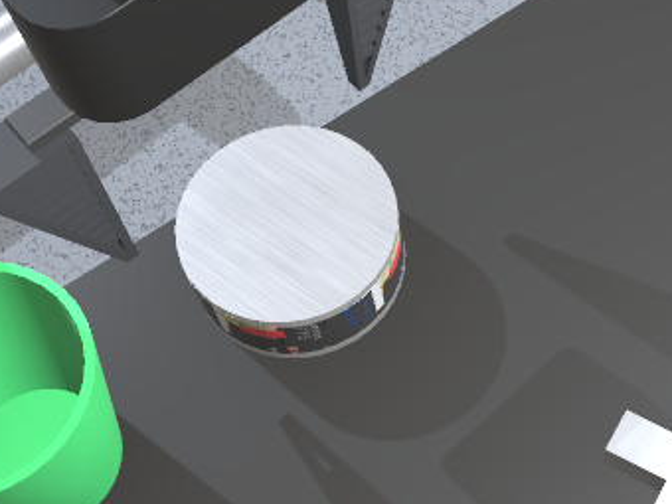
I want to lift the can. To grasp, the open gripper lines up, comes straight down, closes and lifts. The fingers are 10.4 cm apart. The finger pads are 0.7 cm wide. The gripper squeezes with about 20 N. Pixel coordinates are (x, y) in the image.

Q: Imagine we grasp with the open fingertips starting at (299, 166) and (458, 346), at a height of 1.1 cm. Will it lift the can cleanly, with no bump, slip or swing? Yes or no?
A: No
